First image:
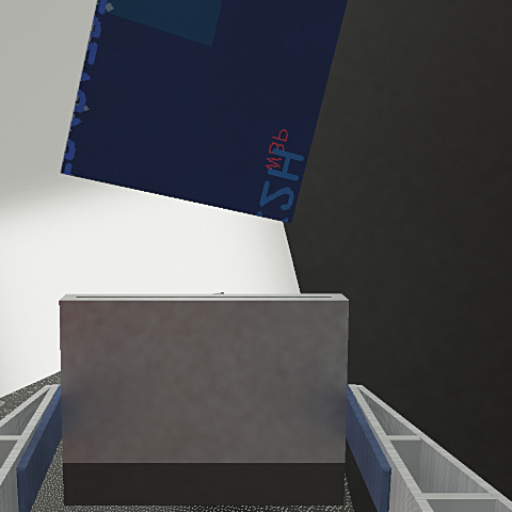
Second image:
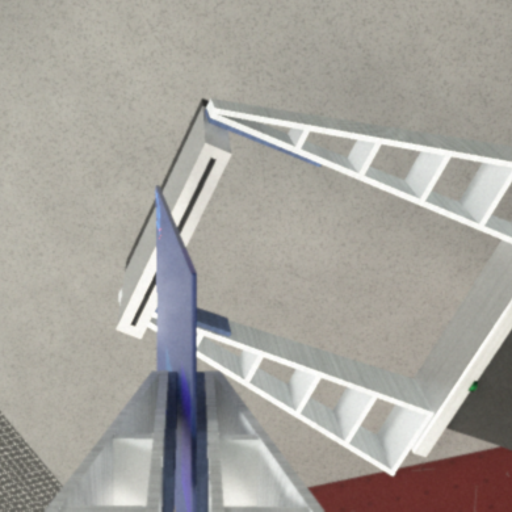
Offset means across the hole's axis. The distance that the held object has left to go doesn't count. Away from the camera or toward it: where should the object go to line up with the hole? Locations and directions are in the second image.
Toward it
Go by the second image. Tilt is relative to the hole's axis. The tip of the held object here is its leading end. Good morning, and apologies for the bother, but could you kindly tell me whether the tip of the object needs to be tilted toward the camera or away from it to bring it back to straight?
Toward
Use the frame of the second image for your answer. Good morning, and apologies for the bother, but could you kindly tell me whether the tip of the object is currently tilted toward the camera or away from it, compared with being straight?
Away
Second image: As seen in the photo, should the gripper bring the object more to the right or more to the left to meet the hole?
It should bring it more to the right.
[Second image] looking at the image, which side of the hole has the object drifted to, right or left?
left
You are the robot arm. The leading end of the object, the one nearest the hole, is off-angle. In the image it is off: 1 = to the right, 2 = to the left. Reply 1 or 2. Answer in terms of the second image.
2
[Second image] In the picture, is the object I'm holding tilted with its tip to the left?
Yes
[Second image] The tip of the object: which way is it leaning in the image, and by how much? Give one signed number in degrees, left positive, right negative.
4.8°
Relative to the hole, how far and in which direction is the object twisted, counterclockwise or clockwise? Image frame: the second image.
It's twisted 23.6° counterclockwise.
